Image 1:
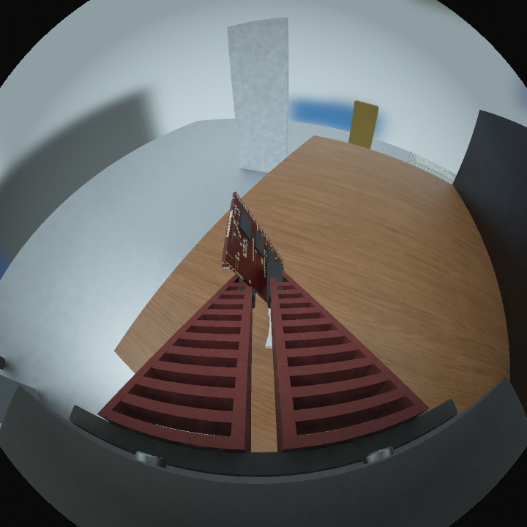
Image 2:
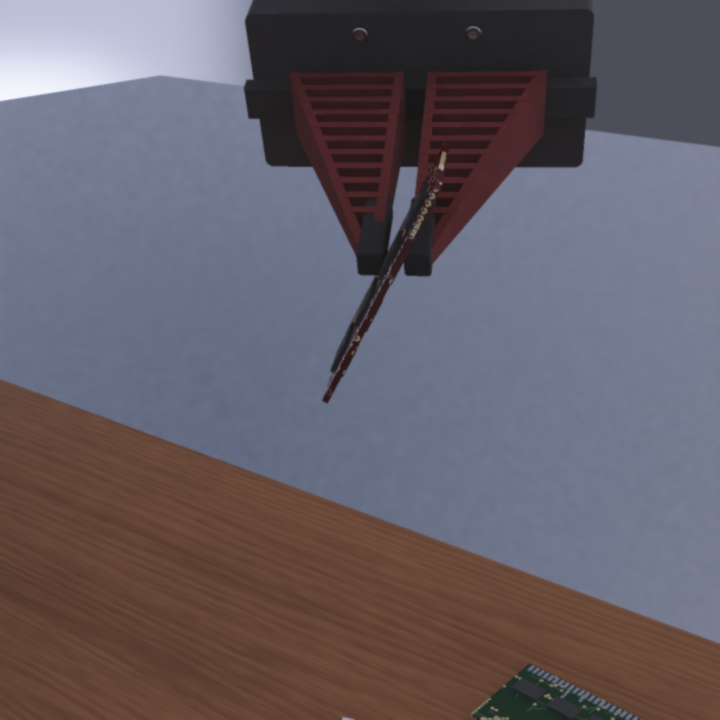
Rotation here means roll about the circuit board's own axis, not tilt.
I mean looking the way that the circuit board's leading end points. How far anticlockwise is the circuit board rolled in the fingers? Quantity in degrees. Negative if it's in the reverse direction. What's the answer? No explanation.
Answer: 27.2
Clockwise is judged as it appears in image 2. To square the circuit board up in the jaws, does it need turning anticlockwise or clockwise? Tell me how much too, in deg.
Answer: anticlockwise, 27.2°
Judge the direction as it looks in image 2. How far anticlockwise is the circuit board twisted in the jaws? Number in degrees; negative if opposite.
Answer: -27.2
